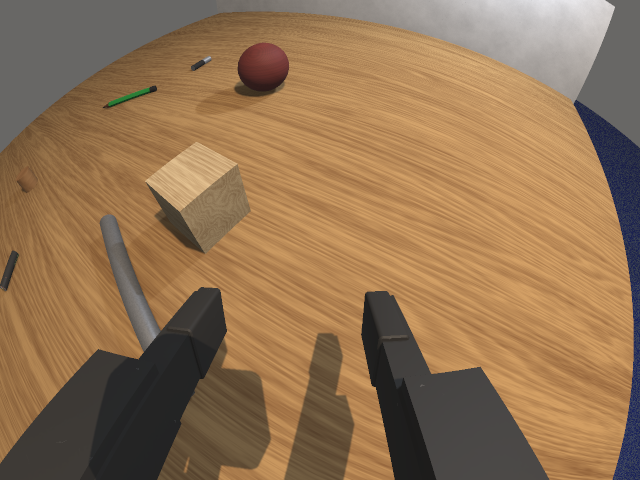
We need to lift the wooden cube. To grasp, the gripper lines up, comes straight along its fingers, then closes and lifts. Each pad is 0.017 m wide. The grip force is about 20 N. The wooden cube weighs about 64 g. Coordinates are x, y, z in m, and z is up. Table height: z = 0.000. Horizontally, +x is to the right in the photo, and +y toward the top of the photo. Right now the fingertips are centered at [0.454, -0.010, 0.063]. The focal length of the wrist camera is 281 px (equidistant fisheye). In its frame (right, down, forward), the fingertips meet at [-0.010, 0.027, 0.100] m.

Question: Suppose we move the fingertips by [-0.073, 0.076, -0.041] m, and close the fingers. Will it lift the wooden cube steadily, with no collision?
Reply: No
